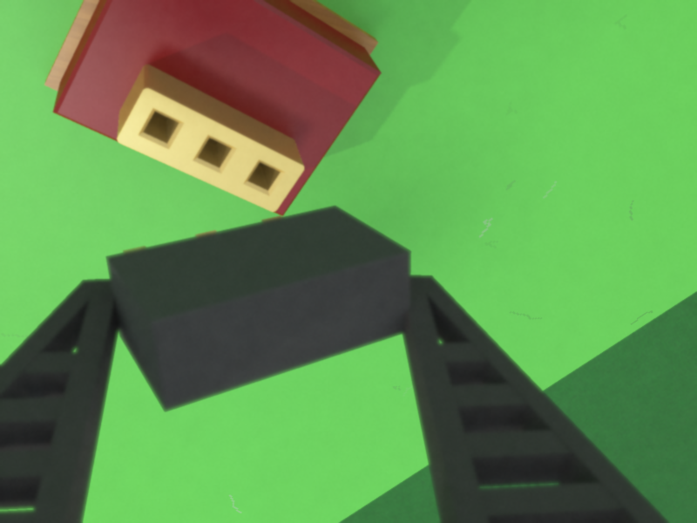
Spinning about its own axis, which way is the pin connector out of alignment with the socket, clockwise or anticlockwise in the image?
It's out anticlockwise.
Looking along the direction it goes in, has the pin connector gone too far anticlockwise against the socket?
Yes
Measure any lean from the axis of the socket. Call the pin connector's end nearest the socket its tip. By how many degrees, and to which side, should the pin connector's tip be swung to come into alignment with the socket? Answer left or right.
18 degrees, right
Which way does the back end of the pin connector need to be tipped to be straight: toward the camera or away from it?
The back end needs to be tipped away from the camera.
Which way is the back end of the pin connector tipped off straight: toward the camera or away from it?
The back end is tipped toward the camera.
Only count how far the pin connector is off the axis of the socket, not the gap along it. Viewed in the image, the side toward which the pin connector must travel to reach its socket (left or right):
Right
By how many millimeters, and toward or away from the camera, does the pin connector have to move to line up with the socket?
1.7 mm away from the camera.
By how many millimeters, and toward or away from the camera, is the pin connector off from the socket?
1.7 mm toward the camera.
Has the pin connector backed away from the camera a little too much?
No
